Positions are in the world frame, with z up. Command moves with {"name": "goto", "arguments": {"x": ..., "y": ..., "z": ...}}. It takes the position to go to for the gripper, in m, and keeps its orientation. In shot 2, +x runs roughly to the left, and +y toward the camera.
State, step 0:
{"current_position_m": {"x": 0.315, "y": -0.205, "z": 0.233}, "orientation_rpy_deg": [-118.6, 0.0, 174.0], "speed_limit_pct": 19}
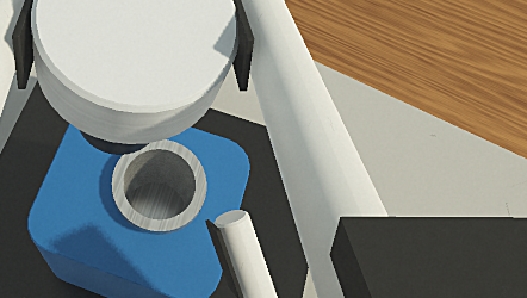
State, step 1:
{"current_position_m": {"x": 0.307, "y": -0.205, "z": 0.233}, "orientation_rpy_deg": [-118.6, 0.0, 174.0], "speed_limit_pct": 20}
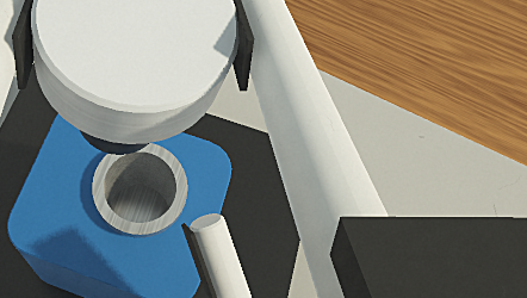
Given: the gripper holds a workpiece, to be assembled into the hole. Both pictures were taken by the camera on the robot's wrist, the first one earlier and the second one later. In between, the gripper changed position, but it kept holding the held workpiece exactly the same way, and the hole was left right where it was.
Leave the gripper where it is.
{"name": "goto", "arguments": {"x": 0.307, "y": -0.205, "z": 0.233}}
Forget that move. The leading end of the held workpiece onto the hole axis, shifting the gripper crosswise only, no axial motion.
{"name": "goto", "arguments": {"x": 0.299, "y": -0.213, "z": 0.233}}
